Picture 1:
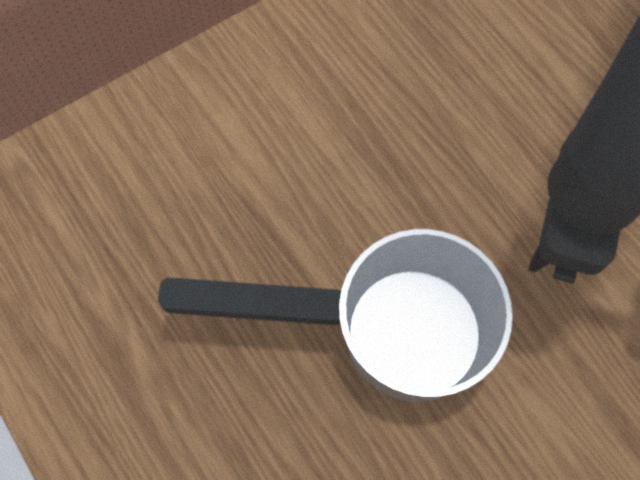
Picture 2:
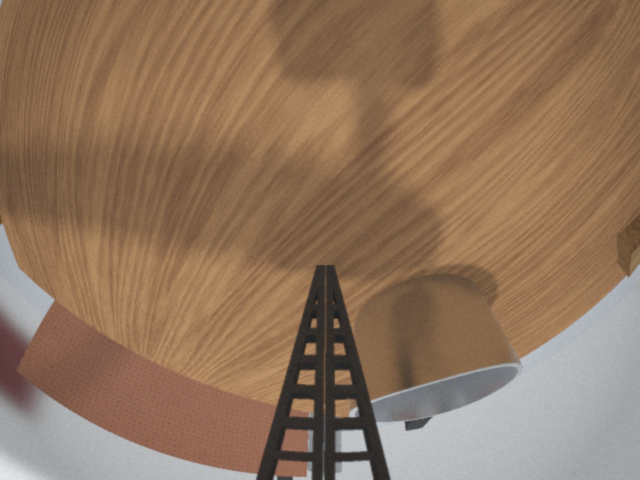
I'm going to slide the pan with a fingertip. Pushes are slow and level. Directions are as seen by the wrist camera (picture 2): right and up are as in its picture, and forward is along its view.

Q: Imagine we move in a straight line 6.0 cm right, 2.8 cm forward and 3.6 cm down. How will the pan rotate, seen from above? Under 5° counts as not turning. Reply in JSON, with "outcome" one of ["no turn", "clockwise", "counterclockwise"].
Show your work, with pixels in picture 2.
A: The push goes from (325, 268) to (416, 316).
In picture 2, it goes mostly right.
The center of mass is at (426, 355). Projected to the push's height, it's at (422, 340).
The push's line passes above the center of mass.
Pushing right, above the center of mass, turns it clockwise.
Answer: {"outcome": "clockwise"}
